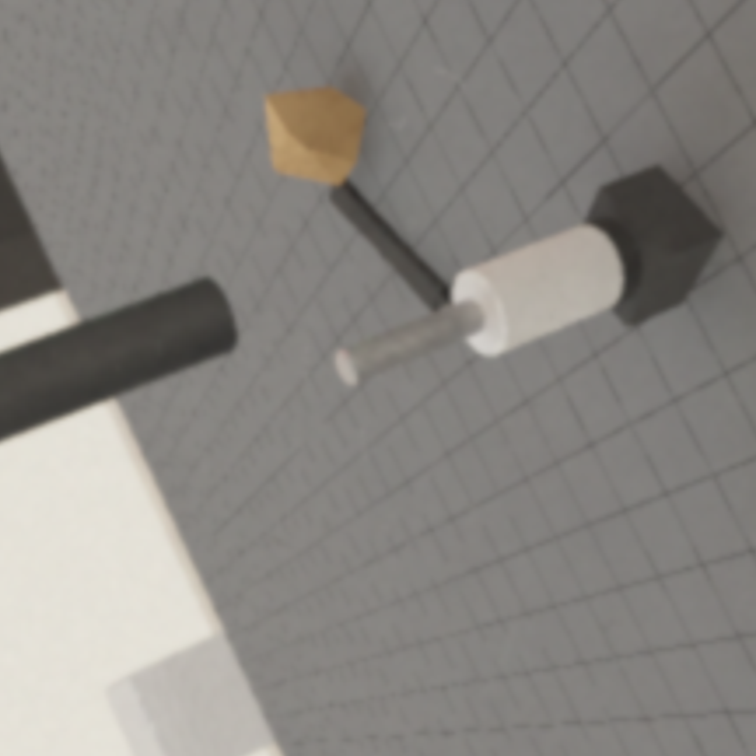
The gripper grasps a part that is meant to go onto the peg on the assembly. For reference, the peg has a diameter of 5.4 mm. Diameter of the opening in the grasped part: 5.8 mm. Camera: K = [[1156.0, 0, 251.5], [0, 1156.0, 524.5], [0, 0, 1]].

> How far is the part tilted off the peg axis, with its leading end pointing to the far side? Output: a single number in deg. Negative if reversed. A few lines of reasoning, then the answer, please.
If it were straight, the part would be seen about 71° from end-on
It's seen about 71° from end-on
Its tail end leans 71 - 71 = 0°
=> 0
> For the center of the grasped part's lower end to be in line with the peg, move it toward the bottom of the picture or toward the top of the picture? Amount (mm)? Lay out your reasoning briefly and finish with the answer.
Leading end at (220,313), peg at (344,368)
Gap along the axis ≈ 15.1 mm
Pushed straight on, it lands at (318,276)
Its miss has a component of 95.3 px toward the top of the picture
Scale that way ≈ 7.36 px/mm
Offset = 95.3 / 7.36 = 12.9 mm
=> 12.9 mm down
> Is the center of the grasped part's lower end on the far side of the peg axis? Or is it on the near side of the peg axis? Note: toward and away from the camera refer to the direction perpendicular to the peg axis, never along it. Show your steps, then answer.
Leading end at (220,313), peg at (344,368)
Gap along the axis ≈ 15.1 mm
Pushed straight on, it lands at (318,276)
Its miss has a component of 8.5 px to the near side
Scale that way ≈ 2.96 px/mm
Offset = 8.5 / 2.96 = 2.9 mm
=> Near side
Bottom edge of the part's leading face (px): (234,351)
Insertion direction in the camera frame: [0.88, -0.39, 0.28]
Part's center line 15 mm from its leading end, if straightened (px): (116,353)
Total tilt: 0°
